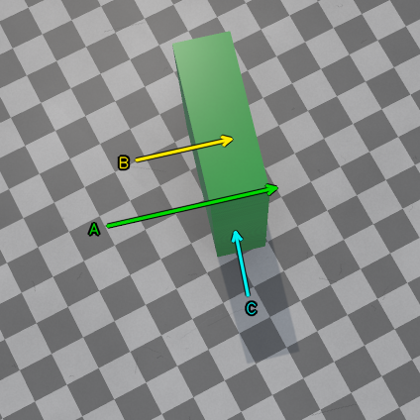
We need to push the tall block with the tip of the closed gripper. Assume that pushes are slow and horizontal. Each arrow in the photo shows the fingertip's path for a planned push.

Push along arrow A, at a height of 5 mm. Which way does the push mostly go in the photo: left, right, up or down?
right

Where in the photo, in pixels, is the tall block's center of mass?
(223, 154)

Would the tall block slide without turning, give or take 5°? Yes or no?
No
